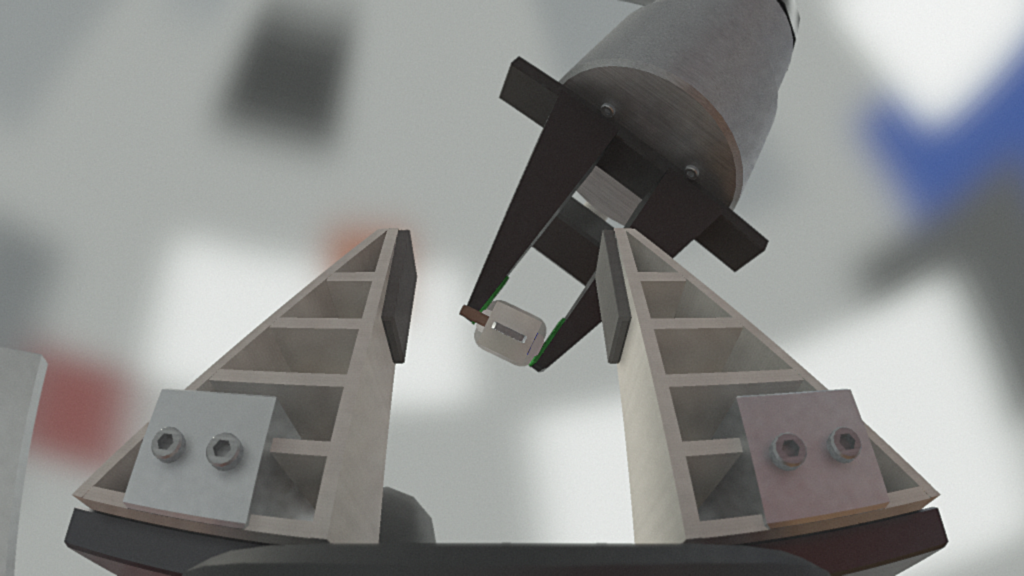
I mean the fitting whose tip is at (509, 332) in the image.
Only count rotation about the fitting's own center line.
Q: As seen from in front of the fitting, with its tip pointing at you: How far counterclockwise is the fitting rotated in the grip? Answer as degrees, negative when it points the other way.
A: 11
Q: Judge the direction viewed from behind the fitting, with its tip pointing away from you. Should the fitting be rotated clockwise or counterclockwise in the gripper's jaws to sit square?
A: counterclockwise
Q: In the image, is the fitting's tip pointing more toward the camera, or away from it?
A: toward
